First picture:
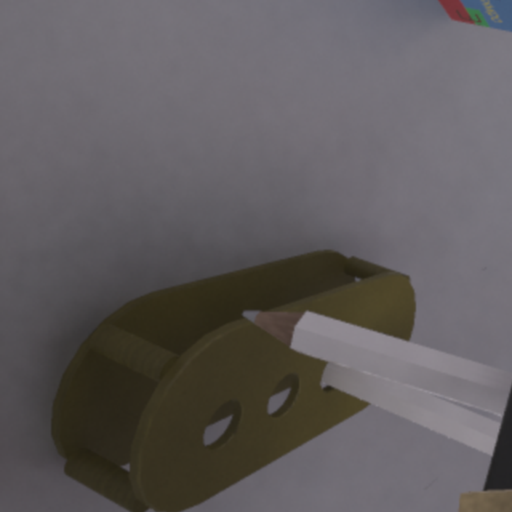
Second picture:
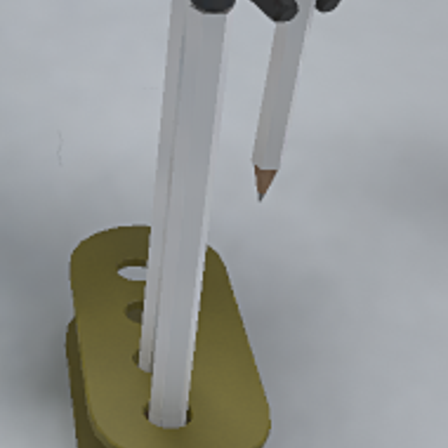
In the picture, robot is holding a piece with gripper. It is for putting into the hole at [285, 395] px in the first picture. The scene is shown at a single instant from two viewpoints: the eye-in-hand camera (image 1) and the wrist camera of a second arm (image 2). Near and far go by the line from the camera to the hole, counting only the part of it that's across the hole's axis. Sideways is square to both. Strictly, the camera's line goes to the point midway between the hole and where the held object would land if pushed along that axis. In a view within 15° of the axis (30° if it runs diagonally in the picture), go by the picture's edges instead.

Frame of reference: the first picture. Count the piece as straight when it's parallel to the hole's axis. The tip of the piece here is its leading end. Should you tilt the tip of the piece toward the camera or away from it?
away
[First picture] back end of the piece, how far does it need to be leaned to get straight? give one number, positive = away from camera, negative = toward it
-9°
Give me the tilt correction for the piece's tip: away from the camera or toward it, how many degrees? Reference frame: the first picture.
Away from the camera, 9°
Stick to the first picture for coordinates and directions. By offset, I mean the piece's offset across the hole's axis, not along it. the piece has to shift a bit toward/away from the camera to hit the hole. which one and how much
away, 39 mm
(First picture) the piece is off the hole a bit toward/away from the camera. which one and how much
toward, 39 mm
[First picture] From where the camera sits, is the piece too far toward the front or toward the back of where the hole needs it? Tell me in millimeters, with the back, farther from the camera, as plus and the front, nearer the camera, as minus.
-39 mm
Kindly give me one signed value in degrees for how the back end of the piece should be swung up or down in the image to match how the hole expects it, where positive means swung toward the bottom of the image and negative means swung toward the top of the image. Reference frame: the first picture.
+5°
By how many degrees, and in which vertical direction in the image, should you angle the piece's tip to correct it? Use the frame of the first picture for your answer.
5° up
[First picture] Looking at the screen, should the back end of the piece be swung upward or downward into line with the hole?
downward
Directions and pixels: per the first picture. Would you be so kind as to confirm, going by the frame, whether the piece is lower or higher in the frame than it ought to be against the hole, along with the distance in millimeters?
Higher, 10 mm
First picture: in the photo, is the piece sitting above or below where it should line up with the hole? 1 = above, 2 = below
1
